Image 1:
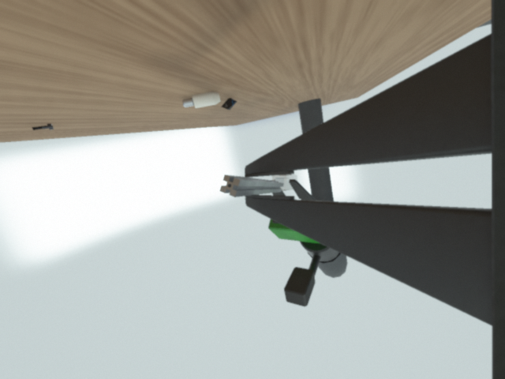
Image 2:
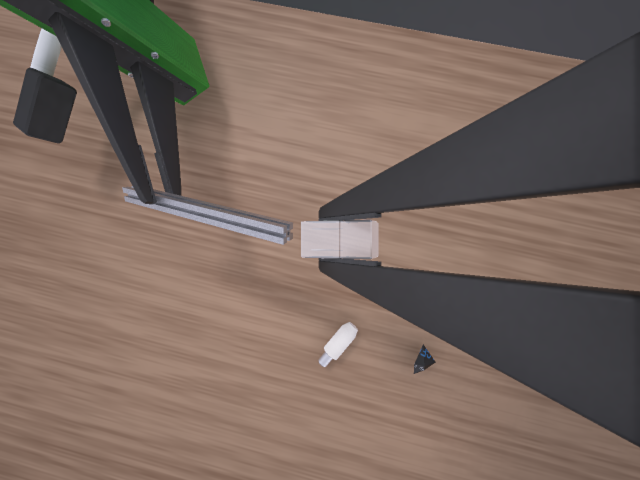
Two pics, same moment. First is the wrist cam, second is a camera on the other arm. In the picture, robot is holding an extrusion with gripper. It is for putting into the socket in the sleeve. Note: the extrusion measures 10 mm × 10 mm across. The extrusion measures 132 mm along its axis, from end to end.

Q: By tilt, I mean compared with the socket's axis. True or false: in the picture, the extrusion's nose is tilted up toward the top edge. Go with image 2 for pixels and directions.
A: False

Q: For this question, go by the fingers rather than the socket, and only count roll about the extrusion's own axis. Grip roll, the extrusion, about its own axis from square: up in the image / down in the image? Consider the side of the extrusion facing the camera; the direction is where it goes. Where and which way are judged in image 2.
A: Down

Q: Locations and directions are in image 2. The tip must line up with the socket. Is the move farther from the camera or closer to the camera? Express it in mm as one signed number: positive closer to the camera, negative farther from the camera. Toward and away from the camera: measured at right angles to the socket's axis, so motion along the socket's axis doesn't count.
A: -4.4

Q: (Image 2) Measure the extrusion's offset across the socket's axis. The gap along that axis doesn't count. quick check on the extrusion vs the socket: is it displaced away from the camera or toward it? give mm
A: toward the camera, 4.4 mm

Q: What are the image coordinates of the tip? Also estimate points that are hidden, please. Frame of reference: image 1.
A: [278, 186]

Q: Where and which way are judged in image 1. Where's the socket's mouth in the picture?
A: [279, 182]

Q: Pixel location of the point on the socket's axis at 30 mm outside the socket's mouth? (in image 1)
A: [267, 182]

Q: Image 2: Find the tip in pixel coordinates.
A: [288, 233]

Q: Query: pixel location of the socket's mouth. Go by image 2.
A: [308, 239]

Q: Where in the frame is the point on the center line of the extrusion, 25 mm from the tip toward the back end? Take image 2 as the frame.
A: [251, 224]

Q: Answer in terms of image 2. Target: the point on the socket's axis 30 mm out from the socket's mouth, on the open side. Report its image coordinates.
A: [262, 239]

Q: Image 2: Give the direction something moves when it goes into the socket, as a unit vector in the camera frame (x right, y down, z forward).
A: [0.94, 0.00, -0.34]

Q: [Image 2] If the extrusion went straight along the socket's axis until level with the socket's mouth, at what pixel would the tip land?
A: [305, 233]

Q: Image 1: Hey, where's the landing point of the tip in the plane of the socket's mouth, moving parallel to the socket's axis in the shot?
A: [282, 186]

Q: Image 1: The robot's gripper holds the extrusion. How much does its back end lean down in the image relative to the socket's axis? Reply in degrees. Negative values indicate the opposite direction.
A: -0.8
